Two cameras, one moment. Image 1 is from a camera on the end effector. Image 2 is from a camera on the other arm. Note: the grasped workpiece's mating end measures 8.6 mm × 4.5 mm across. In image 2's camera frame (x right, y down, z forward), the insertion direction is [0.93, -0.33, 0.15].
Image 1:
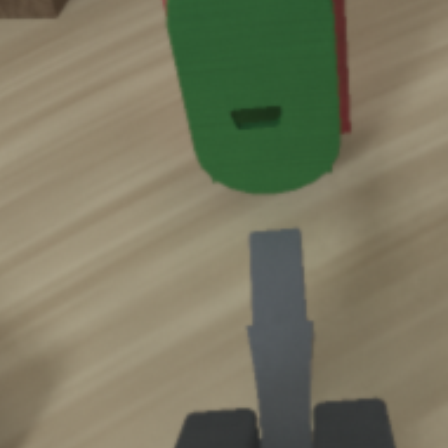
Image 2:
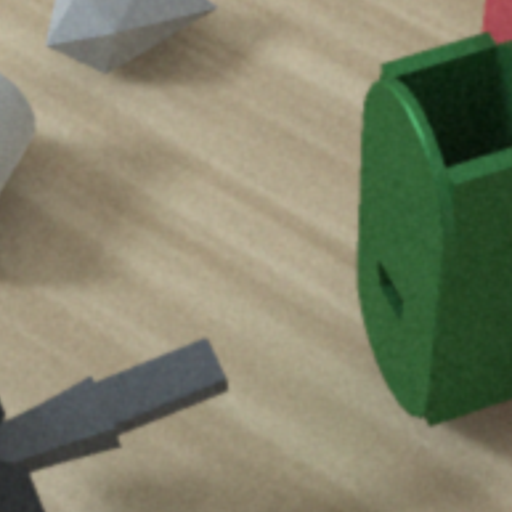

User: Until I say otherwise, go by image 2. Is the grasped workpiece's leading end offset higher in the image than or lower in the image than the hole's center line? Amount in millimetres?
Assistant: 3 mm lower
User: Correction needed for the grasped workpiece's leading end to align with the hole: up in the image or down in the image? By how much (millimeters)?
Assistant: 3 mm up
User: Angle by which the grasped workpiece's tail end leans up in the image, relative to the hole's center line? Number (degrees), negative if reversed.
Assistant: -4
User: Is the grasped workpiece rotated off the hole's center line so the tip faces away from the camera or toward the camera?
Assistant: toward
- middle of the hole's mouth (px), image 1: (257, 118)
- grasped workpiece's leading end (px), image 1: (275, 236)
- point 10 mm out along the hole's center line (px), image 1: (258, 155)
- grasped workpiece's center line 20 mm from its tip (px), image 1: (281, 342)
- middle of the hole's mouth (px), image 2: (390, 291)
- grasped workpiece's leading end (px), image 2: (218, 365)
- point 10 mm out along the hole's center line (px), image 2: (328, 311)
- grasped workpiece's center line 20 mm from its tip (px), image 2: (93, 416)
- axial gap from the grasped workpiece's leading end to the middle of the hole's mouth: 28 mm
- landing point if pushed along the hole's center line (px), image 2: (396, 307)
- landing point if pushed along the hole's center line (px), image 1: (270, 121)
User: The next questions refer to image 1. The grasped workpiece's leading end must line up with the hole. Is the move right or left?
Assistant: left
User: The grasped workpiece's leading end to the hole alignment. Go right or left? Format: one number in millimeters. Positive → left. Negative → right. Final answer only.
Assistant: 2
